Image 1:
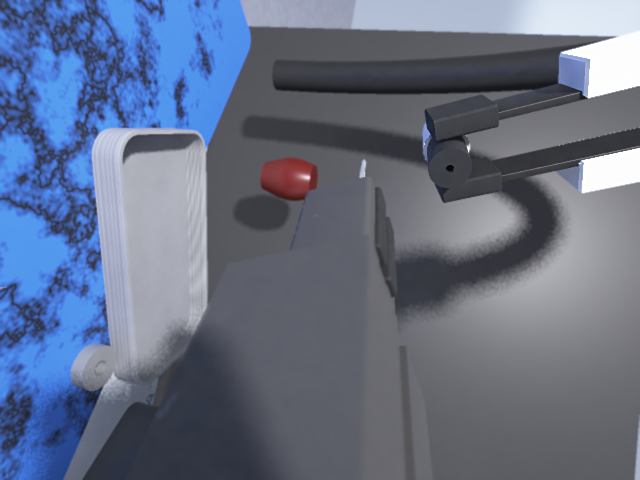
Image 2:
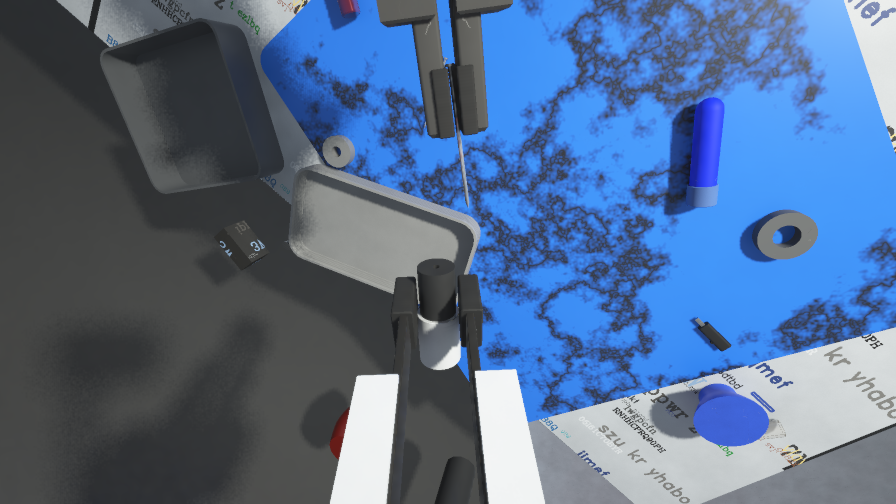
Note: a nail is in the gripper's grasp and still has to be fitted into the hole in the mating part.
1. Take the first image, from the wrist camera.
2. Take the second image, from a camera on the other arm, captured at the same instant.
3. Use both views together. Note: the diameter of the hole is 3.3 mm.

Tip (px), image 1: (364, 159)
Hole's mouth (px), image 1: (449, 168)
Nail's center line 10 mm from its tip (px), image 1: (362, 173)
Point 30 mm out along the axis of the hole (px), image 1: (456, 204)
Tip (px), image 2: (468, 207)
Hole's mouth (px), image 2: (435, 266)
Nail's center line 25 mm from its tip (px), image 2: (461, 155)
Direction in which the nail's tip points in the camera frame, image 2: [0.14, 0.89, 0.43]
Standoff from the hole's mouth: 16 mm
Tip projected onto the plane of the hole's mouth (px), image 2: (468, 238)
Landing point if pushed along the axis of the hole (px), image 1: (368, 144)
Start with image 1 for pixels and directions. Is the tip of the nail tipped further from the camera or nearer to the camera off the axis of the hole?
Nearer
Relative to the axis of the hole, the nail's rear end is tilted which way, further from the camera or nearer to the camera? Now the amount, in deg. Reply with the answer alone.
6° further
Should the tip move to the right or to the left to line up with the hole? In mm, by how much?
31 mm right
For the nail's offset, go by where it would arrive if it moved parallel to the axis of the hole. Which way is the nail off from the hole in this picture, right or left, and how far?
Left, 31 mm
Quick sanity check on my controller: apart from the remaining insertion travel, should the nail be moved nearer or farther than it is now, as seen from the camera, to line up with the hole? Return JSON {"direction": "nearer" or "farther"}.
{"direction": "farther"}
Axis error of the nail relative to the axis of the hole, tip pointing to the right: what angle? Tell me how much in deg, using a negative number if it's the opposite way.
-2
